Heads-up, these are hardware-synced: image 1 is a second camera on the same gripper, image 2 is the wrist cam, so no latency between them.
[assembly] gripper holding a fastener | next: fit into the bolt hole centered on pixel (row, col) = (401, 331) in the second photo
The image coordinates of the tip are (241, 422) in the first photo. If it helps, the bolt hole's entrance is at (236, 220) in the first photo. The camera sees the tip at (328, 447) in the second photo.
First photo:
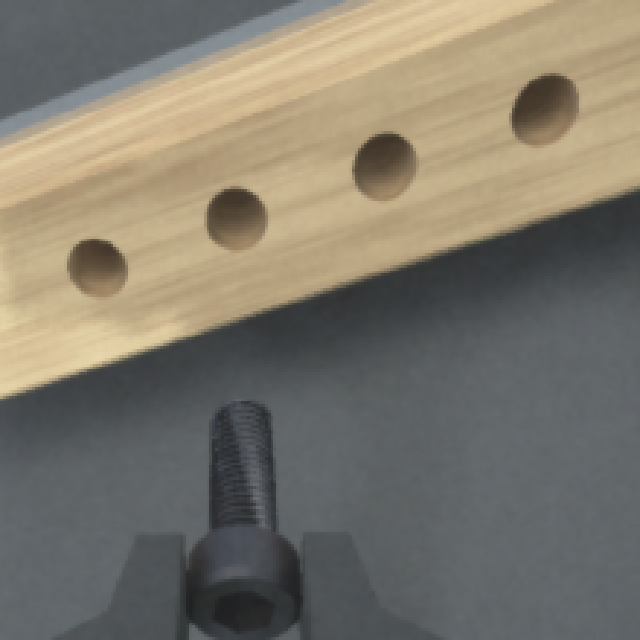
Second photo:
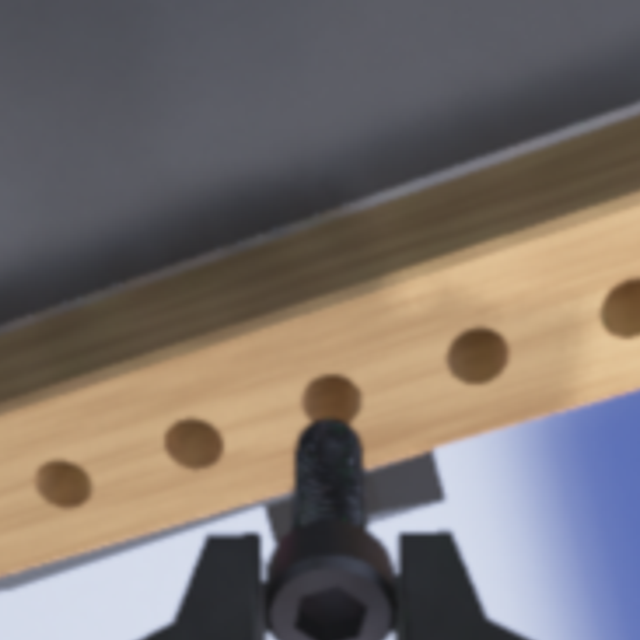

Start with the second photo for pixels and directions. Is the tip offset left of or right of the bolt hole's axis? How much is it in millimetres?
left, 0.5 mm

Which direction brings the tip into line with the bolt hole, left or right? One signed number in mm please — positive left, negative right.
-0.5

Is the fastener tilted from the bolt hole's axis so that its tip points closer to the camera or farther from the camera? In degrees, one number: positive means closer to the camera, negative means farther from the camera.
-5.0

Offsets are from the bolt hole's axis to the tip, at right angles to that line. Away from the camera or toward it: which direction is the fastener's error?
Toward the camera.

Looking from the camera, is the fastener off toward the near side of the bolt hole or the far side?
Near side
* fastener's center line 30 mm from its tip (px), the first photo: (243, 596)
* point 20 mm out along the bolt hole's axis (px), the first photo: (236, 283)
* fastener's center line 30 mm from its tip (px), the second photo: (330, 602)
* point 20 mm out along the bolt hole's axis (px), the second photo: (333, 482)
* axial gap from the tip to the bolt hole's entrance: 31.5 mm
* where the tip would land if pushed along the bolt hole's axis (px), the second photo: (326, 317)
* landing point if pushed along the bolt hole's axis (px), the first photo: (241, 307)

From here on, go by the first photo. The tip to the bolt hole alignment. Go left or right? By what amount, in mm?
left, 0.7 mm
